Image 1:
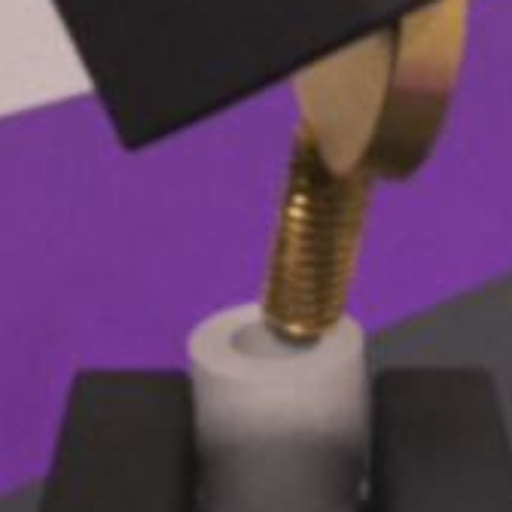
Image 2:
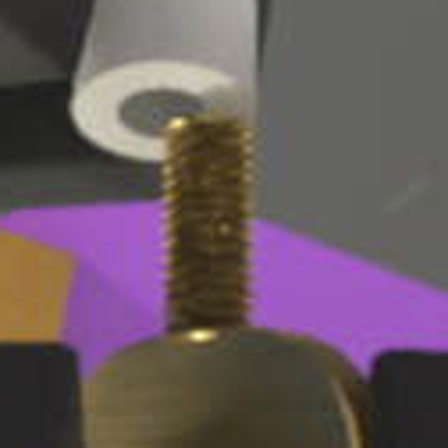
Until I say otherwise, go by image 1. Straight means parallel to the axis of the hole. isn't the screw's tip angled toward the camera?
no

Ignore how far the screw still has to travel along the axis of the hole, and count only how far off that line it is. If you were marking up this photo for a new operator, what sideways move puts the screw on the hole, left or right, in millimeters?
Left, 2 mm

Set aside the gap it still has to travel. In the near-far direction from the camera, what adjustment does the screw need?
Move it nearer the camera.

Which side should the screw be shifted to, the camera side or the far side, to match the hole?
The camera side, 3 mm.

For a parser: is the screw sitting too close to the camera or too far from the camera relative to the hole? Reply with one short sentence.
It is too far from the camera.

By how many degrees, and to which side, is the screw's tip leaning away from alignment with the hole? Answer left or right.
12.4 degrees, left

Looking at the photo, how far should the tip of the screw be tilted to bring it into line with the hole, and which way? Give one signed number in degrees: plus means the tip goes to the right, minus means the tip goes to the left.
12.4°

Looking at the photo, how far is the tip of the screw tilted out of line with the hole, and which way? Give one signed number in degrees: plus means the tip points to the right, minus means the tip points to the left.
-12.4°
